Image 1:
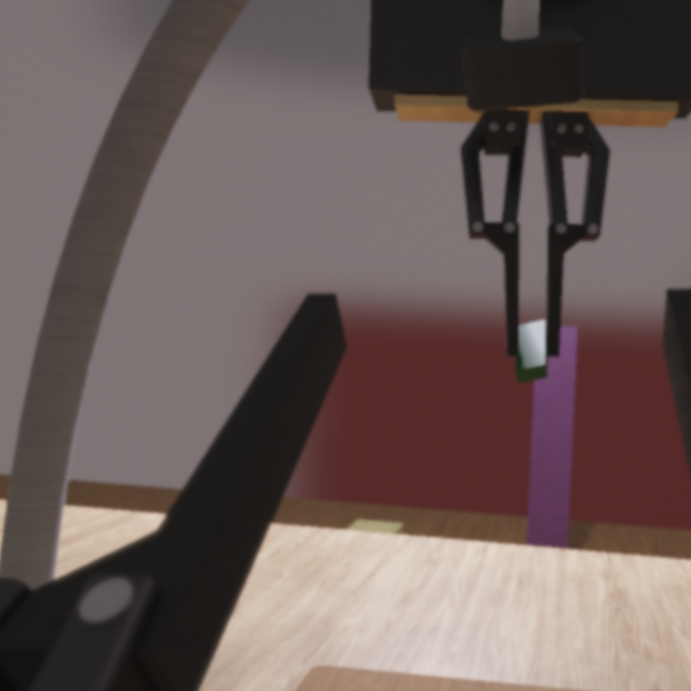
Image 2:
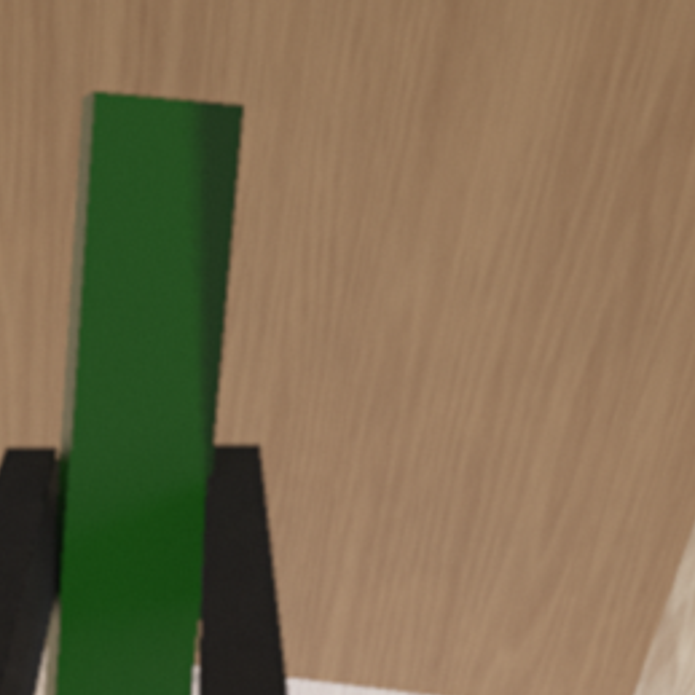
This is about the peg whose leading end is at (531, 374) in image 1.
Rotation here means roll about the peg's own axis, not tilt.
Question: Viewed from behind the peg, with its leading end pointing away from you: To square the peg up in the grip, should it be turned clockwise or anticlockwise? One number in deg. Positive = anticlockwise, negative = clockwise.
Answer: 16
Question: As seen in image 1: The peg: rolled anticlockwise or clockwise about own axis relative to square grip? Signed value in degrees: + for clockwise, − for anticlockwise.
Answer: -16
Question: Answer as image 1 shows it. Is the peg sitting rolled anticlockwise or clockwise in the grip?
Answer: anticlockwise
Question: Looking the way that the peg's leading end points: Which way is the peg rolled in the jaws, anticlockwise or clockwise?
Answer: clockwise
